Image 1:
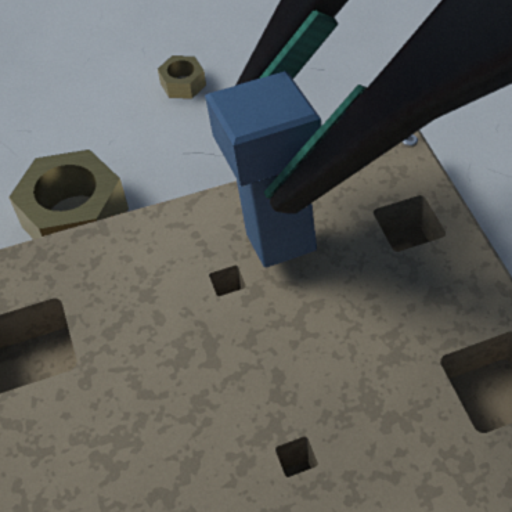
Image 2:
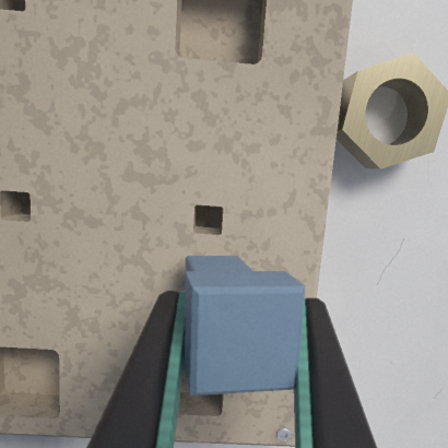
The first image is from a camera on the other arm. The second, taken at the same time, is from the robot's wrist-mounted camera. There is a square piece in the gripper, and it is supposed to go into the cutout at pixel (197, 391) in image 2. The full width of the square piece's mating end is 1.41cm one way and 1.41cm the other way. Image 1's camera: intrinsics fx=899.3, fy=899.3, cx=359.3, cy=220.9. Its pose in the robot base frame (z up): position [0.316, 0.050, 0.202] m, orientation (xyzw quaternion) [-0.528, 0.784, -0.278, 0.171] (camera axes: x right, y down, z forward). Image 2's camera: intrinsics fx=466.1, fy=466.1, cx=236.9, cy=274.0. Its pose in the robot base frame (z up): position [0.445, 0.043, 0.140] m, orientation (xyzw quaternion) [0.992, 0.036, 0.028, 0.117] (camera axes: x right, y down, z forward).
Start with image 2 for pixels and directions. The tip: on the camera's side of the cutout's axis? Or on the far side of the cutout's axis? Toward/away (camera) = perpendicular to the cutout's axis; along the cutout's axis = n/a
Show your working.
Image 2: tip at (212, 282), cutout at (197, 391)
Image 1: tip at (281, 240), cutout at (409, 222)
Let g be the gap along the axis, d the offset away from image 2's camera, and s the offset to the right in image 2
s ≈ 2.2 mm
In image 2 it looks -27.6 mm out along the axis: 0.46 g + 0.89 d - 0.01 s = -27.6
In image 1 it looks -31.0 mm across the axis (right is positive): 0.87 d - 0.5 s = -31.0
Solving: g = 6.5 mm, d = -34.4 mm
Answer: Camera's side
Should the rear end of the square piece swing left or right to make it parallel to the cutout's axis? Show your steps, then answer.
Tip at (212, 282)
30 mm back along its center line: (234, 320)
If it were straight, that would be at (211, 320)
The difference has a component of 23.8 px right
At about 5.08 px/mm, that's 23.8 / 5.08 = 4.7 mm
Its rear end leans asin(4.7 / 30) = 9° that way, so its tip points left
Answer: Left
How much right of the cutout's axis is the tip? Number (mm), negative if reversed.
2.2
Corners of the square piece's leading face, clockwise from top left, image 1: (245, 232), (297, 214), (318, 249), (264, 268)
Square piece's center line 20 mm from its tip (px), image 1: (272, 180)
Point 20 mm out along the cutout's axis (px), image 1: (414, 172)
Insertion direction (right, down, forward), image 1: [-0.03, 0.62, 0.79]
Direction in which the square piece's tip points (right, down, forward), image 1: [0.04, 0.72, 0.69]
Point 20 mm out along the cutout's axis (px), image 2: (194, 430)
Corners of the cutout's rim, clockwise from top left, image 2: (172, 365), (225, 368), (221, 416), (169, 414)
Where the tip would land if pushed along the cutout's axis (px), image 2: (212, 276)
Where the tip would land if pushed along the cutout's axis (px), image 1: (282, 256)
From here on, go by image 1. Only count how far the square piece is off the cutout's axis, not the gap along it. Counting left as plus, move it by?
-32.5 mm
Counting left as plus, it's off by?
32.5 mm
